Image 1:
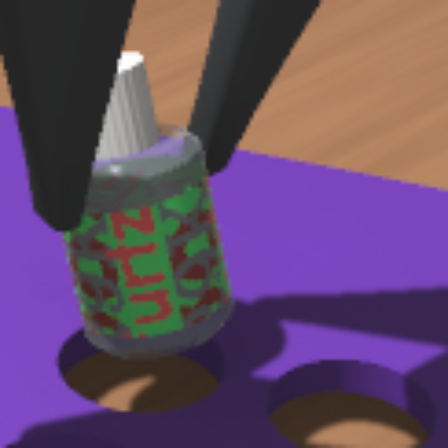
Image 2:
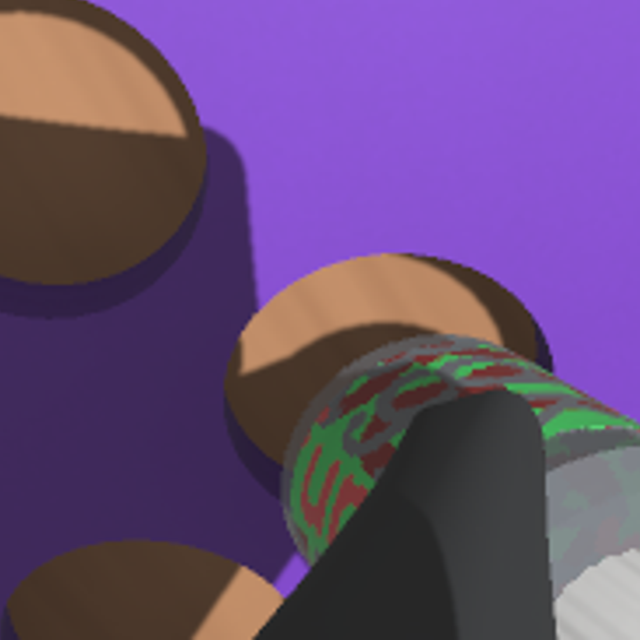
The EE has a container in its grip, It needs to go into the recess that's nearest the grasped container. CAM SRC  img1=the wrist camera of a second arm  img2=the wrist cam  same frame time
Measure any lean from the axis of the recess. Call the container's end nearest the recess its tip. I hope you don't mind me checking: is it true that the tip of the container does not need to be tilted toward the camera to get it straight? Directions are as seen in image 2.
No
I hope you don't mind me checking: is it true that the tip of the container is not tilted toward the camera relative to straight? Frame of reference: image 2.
Yes
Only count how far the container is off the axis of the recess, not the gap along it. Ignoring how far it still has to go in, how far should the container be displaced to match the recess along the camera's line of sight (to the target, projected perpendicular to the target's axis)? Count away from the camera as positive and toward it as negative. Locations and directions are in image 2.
-4 mm
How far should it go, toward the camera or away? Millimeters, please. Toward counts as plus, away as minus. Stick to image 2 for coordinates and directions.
+4 mm
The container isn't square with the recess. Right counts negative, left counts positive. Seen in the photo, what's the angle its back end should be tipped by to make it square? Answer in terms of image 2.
15°
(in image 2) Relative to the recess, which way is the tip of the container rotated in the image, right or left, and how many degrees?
Left, 15 degrees
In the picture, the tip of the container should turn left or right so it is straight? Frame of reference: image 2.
right
